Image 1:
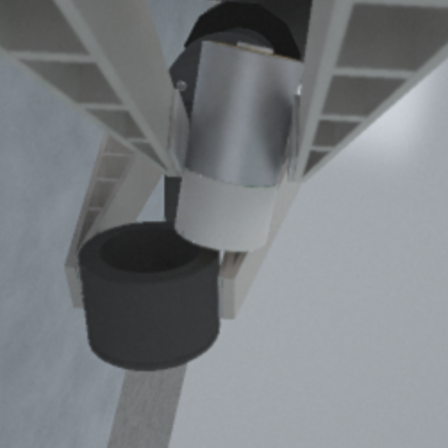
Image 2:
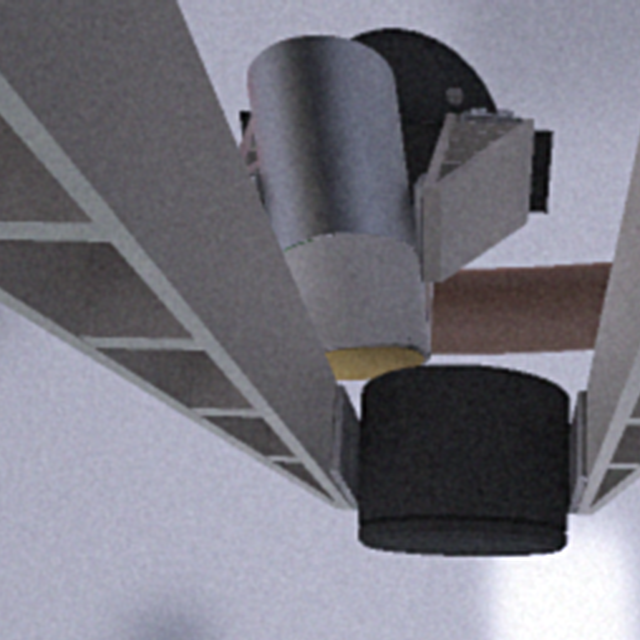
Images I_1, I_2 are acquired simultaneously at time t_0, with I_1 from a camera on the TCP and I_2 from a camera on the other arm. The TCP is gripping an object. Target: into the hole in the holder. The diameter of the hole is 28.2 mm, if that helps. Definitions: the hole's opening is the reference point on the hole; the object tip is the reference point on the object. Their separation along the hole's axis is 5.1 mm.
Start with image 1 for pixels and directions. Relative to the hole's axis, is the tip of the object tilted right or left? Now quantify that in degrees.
left, 10 degrees
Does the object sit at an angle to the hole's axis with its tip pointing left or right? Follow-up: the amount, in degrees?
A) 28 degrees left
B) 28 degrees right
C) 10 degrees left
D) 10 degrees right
C
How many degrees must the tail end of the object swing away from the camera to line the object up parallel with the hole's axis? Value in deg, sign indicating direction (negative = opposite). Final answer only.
-4
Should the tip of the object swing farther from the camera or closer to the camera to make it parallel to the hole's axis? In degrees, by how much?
farther, 4 degrees
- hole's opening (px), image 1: (151, 248)
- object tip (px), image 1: (220, 233)
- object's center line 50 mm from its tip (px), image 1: (254, 50)
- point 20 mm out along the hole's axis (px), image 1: (147, 182)
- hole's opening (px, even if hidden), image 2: (466, 398)
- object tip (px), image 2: (361, 365)
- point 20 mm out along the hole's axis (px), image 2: (469, 294)
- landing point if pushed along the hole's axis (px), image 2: (361, 392)
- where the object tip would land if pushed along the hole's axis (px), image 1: (220, 249)
